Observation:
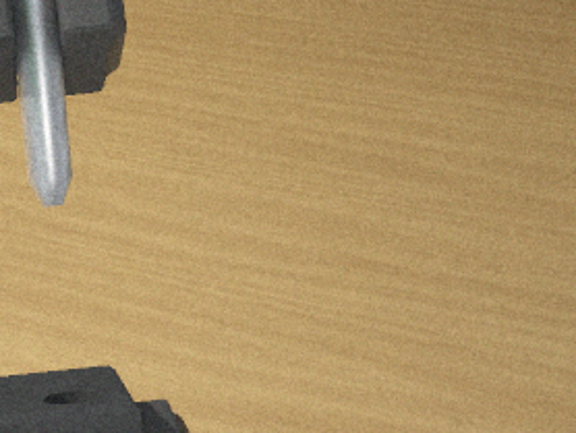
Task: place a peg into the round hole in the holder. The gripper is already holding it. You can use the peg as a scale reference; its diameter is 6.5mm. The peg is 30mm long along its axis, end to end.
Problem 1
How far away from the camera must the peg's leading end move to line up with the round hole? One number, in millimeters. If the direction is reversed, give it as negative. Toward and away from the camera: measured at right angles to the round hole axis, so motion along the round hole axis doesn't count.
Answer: 0.1
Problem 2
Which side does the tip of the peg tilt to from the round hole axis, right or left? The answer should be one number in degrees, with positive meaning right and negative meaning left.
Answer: 0
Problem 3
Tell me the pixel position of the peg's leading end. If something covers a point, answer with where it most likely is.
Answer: (52, 205)
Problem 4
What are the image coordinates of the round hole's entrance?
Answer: (71, 397)
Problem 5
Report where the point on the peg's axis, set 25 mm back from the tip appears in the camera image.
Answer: (35, 25)
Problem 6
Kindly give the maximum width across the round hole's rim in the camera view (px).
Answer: 57 px
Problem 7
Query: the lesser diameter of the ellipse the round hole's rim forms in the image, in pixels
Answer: 13 px
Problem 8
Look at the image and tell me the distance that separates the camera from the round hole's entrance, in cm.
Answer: 13.7 cm
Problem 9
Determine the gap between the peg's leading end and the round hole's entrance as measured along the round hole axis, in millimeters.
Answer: 28.5 mm
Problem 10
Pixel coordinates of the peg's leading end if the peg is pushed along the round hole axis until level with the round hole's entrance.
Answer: (71, 397)
